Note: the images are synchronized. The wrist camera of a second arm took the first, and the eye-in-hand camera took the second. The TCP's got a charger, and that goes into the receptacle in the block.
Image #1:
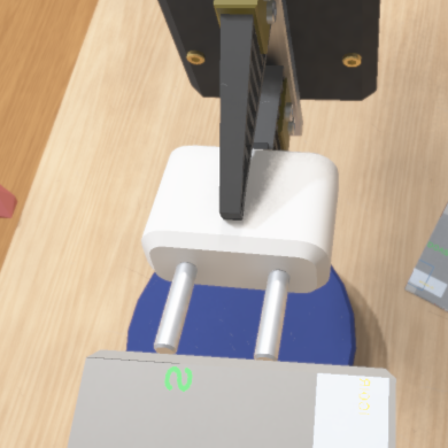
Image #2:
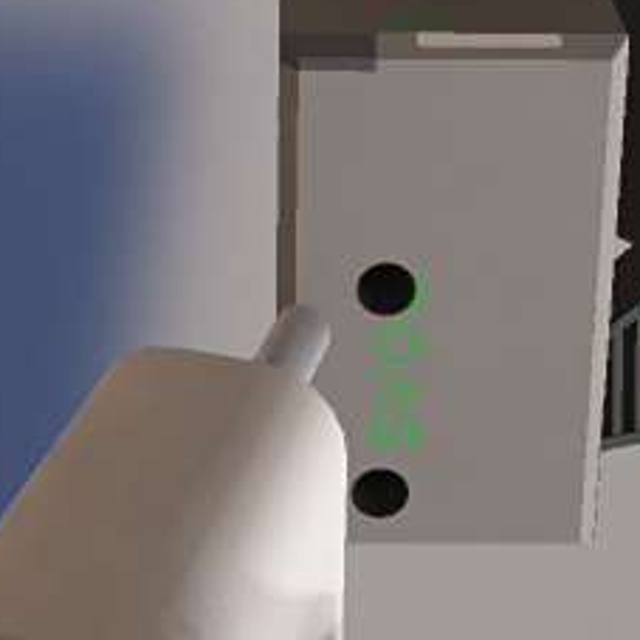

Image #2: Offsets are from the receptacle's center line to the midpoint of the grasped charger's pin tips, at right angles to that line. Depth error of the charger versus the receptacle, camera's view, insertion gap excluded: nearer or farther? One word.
farther
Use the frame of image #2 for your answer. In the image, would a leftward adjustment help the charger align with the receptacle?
No
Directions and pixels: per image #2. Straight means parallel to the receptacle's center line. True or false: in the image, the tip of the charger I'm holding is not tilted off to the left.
True
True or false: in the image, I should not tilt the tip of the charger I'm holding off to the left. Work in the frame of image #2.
False
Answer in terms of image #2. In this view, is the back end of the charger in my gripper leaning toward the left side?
Yes
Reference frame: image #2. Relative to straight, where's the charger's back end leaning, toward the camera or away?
It's leaning toward the camera.
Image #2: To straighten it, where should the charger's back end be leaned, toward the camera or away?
It should be leaned away from the camera.
